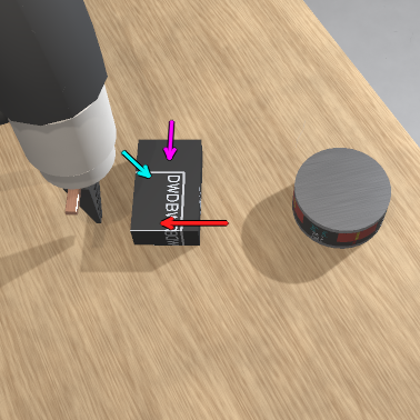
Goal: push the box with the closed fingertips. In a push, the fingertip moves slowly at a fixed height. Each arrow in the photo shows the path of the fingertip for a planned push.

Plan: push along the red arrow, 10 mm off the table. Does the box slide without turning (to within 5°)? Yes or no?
No

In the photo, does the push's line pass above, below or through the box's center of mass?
Below it

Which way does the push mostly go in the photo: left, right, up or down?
left

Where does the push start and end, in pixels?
From [226, 223] to [162, 223]
